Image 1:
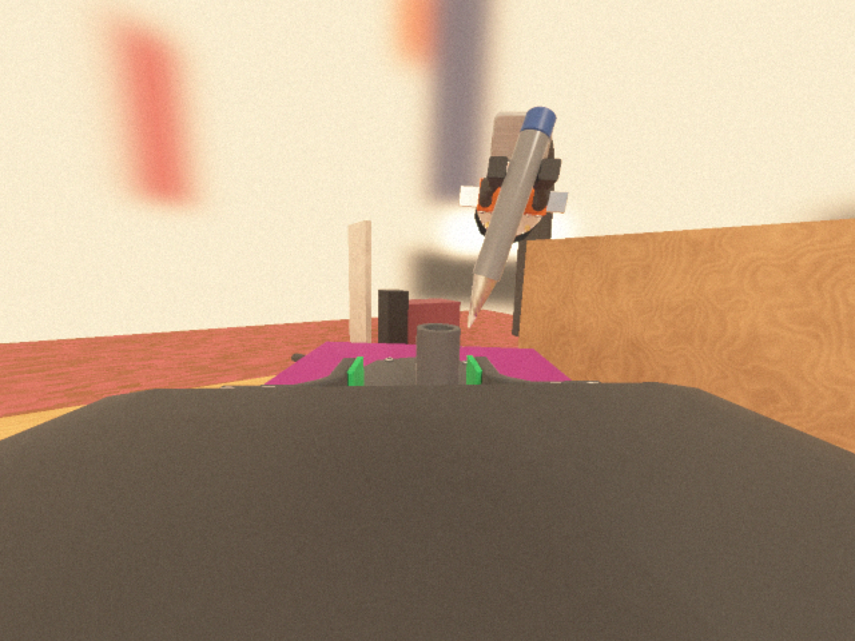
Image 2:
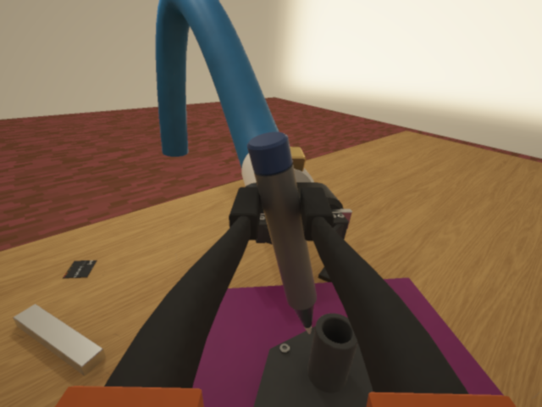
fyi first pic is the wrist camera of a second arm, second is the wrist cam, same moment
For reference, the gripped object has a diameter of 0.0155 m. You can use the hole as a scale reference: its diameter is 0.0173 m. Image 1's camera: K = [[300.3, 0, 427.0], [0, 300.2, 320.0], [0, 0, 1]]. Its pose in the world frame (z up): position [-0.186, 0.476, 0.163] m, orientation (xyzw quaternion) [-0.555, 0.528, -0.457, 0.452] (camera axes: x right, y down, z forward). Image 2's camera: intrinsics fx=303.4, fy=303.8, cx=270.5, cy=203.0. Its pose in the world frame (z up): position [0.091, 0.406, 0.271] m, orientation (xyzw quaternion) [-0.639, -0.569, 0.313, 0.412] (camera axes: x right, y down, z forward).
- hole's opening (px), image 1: (438,327)
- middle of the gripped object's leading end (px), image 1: (468,327)
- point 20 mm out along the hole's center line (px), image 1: (440,291)
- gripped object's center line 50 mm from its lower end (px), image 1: (498,240)
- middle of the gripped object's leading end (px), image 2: (309,332)
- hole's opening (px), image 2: (337,329)
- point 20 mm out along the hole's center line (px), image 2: (343,304)
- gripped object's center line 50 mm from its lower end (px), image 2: (295,267)
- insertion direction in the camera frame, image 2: [-0.07, 0.88, 0.46]
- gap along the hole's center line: 0.4 mm
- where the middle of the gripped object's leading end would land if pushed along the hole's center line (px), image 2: (309,333)
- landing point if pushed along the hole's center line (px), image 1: (468,328)

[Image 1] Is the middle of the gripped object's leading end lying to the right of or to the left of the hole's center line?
right

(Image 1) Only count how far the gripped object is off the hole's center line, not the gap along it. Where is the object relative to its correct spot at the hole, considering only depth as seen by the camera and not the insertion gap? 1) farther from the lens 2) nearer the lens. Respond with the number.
1

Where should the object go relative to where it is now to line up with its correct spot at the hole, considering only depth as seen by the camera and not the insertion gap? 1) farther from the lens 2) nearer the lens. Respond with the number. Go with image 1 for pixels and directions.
2

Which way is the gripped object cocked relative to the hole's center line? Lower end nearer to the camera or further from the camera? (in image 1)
nearer

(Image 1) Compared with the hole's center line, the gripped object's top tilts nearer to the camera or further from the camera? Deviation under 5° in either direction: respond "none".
none

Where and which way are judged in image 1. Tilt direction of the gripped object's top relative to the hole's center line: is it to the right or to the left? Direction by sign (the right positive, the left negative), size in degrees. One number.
16

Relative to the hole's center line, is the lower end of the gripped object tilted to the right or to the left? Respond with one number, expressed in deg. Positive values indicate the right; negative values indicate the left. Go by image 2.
13

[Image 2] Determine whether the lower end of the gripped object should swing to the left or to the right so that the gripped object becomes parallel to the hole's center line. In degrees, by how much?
left, 13°
